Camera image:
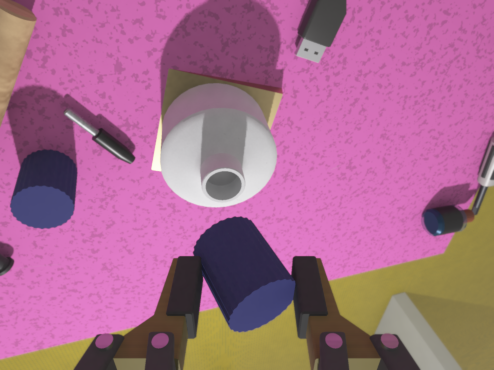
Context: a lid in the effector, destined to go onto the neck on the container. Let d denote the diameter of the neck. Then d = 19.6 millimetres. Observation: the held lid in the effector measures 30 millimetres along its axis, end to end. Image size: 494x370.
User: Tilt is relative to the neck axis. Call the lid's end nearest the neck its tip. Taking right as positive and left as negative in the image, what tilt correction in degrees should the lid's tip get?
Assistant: 18.6°
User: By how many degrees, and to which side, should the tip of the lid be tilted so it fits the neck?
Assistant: 18.6° to the right
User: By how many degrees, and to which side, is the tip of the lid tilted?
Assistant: 18.6° to the left
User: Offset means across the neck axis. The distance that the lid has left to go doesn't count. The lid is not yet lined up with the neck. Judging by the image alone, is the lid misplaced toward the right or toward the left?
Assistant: Toward the left
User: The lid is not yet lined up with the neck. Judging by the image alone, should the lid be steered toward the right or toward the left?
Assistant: Toward the right
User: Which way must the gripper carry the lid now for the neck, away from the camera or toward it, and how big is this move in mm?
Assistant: Toward the camera, 3 mm.
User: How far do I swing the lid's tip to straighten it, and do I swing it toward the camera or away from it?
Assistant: 7.2°, away from the camera
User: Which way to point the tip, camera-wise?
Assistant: Away from the camera.
